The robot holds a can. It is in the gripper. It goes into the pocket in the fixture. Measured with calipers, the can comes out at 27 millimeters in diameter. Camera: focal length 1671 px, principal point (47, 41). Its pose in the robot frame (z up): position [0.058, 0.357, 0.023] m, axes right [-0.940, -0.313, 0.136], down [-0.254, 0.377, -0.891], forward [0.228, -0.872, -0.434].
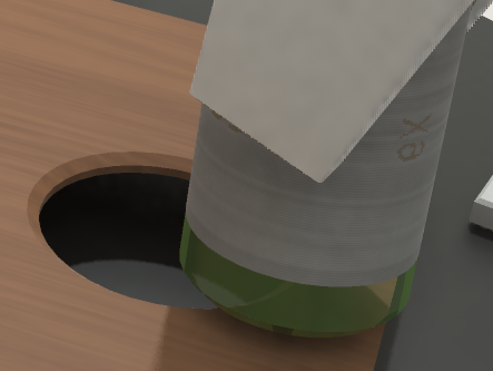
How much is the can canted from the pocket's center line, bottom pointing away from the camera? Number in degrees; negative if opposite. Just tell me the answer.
-4
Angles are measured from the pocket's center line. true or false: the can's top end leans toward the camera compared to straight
false
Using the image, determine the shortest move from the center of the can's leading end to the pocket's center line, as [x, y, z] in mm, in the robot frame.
[17.1, -9.4, 0.0]
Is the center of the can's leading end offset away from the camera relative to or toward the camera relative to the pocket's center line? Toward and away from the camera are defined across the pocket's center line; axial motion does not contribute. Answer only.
toward
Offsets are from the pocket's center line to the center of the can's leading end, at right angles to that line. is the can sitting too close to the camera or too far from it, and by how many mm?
too close to the camera, 11.2 mm
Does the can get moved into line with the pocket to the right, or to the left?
left
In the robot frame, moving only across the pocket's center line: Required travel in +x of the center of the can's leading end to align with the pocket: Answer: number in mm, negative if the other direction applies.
17.1
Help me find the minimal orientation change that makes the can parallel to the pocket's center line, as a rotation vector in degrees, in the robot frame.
[-3, -3, 0]
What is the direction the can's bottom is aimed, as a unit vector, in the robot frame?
[-0.05, 0.06, -1.00]
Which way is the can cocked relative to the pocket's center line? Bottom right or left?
right
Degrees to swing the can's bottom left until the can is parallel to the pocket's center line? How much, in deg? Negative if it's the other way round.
3
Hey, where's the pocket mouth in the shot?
(168, 224)
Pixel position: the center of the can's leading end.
(291, 284)
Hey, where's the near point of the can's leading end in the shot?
(284, 333)
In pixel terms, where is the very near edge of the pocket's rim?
(148, 293)
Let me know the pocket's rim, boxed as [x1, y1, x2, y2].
[40, 158, 295, 299]
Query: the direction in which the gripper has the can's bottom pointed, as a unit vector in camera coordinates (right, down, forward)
[-0.10, 0.92, 0.37]
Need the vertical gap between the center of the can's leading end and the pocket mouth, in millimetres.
2.5
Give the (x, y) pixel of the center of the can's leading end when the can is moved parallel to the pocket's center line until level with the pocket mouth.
(286, 302)
